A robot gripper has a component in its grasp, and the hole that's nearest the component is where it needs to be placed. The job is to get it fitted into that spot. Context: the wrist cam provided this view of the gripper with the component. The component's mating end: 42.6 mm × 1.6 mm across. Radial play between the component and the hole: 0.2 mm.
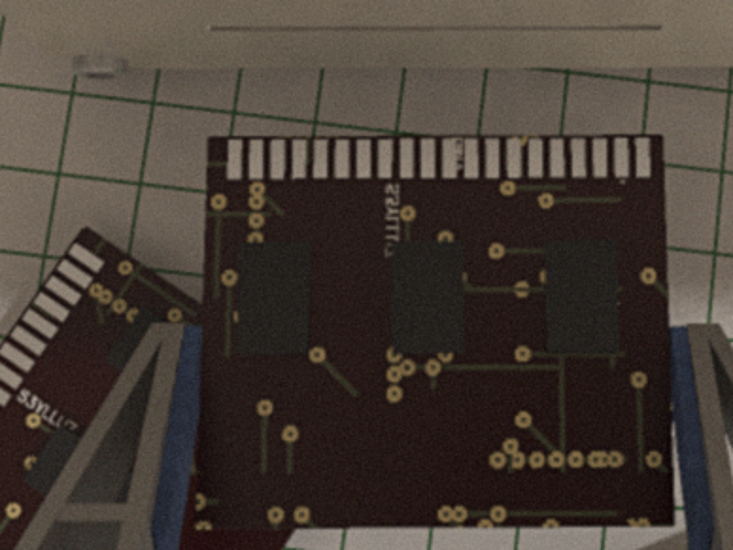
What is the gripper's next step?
It's lined up and straight, so guide it straight in.
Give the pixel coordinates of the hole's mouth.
(434,28)
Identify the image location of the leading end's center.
(435,136)
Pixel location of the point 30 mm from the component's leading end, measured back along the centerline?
(435,466)
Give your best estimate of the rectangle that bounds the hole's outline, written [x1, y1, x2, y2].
[207, 25, 661, 31]
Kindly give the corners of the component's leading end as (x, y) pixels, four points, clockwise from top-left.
(209,135), (661,134), (659,136), (212,138)
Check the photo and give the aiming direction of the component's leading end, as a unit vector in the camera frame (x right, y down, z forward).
[0.00, -0.97, 0.24]
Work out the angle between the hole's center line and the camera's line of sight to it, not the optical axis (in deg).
78 degrees
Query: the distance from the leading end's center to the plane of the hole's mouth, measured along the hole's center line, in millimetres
10.3 mm
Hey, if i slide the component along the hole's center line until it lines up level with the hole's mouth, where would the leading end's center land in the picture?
(435,28)
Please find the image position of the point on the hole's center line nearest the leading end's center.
(435,136)
